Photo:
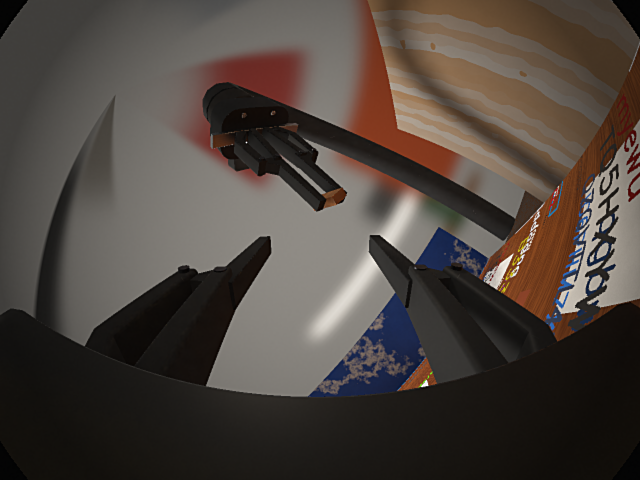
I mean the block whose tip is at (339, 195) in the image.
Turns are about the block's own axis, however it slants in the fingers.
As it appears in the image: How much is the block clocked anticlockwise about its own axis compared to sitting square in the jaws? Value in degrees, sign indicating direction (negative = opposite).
16.2
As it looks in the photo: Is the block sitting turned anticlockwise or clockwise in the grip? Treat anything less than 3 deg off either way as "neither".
anticlockwise
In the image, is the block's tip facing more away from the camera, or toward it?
toward
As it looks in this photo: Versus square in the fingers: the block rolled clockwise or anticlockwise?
anticlockwise
